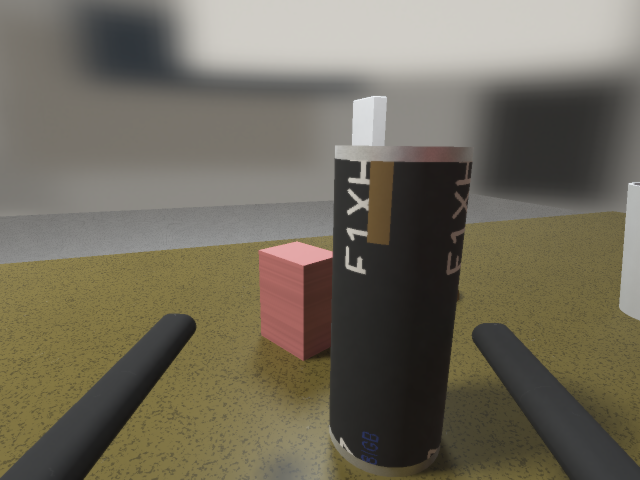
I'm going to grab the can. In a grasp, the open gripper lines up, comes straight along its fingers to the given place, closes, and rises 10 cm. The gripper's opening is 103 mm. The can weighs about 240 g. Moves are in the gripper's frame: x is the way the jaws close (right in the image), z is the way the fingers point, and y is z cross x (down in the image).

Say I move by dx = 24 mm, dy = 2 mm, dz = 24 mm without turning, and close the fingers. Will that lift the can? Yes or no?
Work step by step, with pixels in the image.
Open fingertips: [269, 304] and [505, 310]
Their height above the table: 65 mm
Way in: clear.
The fingers overlap it by 25 mm from their tips.
Width at the pads: 51 mm
Once gripped, the pads press on it about 5° from head-on.
Weight: about 240 g
Center of mass: [391, 302]
The pads can hold that.
Answer: Yes
